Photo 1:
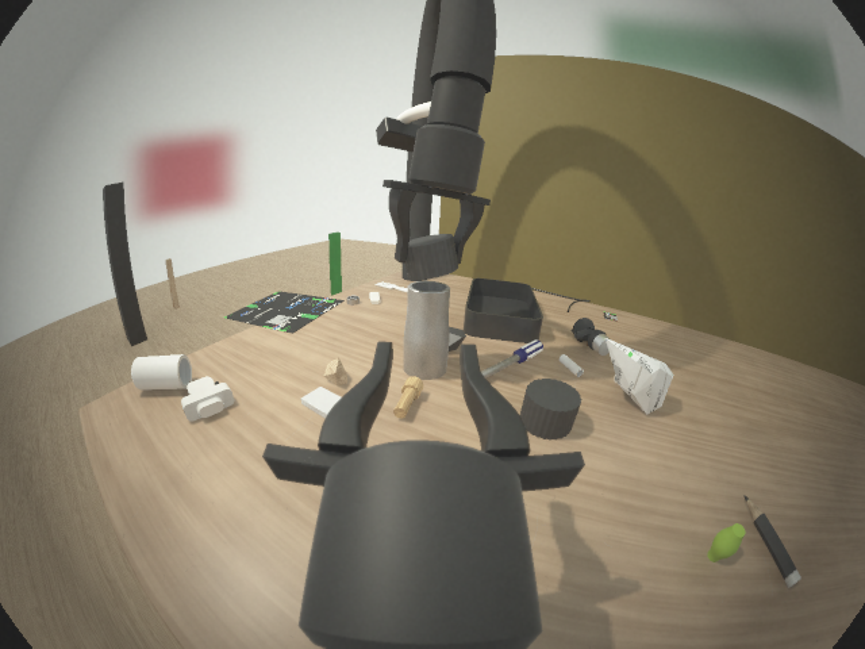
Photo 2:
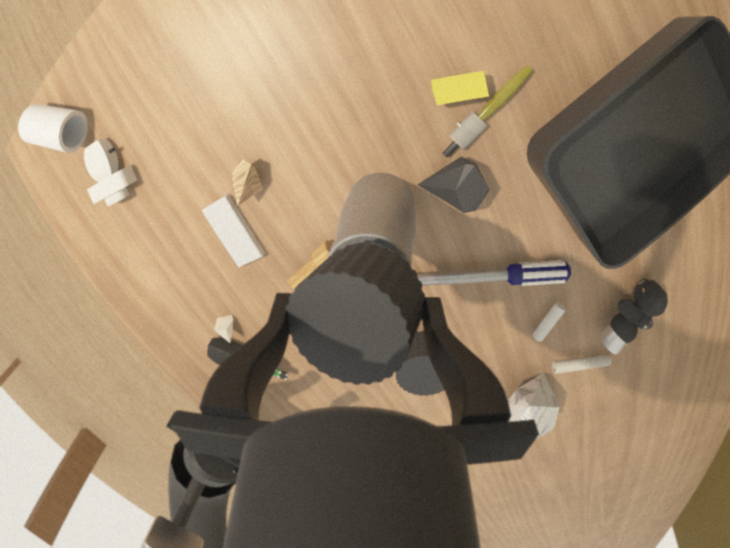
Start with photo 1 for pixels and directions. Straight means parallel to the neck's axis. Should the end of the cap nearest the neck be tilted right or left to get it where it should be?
left
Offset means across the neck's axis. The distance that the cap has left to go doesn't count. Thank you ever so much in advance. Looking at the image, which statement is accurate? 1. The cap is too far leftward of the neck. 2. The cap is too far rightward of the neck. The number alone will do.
2
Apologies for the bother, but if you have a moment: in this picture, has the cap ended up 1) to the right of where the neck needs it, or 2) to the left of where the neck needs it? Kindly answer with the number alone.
1
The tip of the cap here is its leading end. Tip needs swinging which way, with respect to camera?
Toward the camera.
